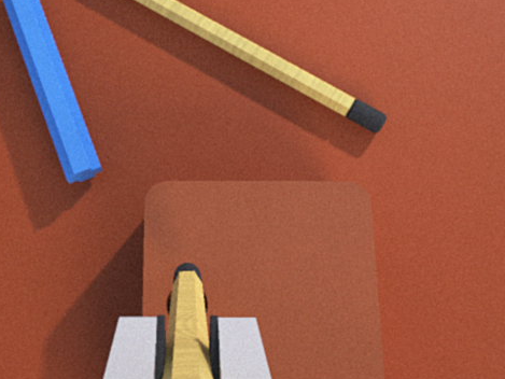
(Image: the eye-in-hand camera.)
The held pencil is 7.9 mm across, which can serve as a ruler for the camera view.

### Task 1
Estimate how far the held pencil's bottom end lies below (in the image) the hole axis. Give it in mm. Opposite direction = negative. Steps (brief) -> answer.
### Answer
Lower end at (187, 275), hole at (186, 304)
Gap along the axis ≈ 8.2 mm
Pushed straight in, it lands at (187, 278)
Its miss has a component of 26.5 px up in the image
Scale that way ≈ 3.4 px/mm
Offset = 26.5 / 3.4 = 7.8 mm
Answer: -7.8
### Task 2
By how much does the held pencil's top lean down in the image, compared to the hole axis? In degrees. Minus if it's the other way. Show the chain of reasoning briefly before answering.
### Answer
Lower end at (187, 275)
50 mm back along its center line: (187, 314)
If it were straight, that would be at (187, 255)
The difference has a component of 58.4 px down in the image
At about 4.63 px/mm, that's 58.4 / 4.63 = 12.6 mm
Its top leans asin(12.6 / 50) = 15° that way, so its lower end points up in the image
Answer: +15
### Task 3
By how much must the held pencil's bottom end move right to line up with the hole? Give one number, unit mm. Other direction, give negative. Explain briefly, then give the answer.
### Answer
Lower end at (187, 275), hole at (186, 304)
Gap along the axis ≈ 8.2 mm
Pushed straight in, it lands at (187, 278)
Its miss has a component of 0.6 px right
Scale that way ≈ 3.32 px/mm
Offset = 0.6 / 3.32 = 0.2 mm
Answer: -0.2
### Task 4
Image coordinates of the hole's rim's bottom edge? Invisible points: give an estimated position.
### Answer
(187, 326)
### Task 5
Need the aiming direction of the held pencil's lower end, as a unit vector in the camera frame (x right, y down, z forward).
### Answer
[0.01, 0.03, 1.00]
